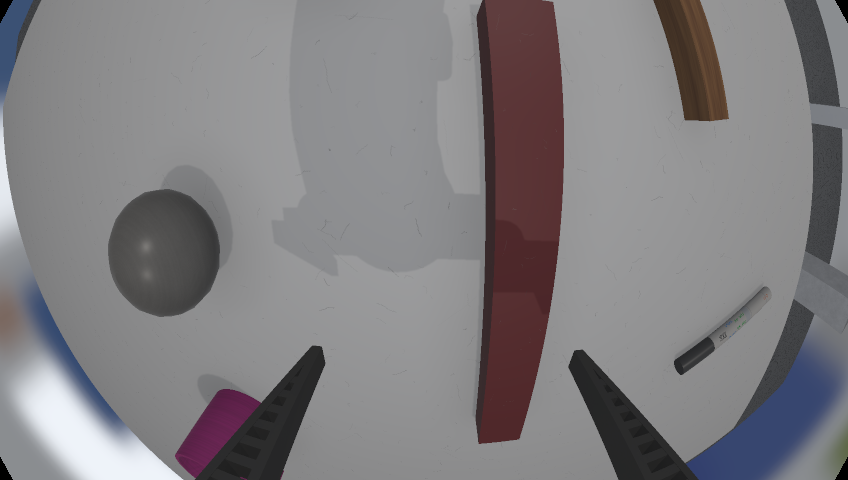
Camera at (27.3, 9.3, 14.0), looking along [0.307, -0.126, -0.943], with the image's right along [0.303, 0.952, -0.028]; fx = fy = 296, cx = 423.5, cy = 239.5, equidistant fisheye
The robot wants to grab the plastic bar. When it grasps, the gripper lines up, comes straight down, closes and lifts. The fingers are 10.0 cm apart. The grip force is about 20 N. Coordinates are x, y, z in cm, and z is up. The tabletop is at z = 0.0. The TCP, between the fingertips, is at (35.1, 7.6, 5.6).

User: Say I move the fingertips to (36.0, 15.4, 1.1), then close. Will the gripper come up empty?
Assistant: Yes

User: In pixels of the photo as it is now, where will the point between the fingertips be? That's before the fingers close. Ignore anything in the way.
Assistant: (589, 276)
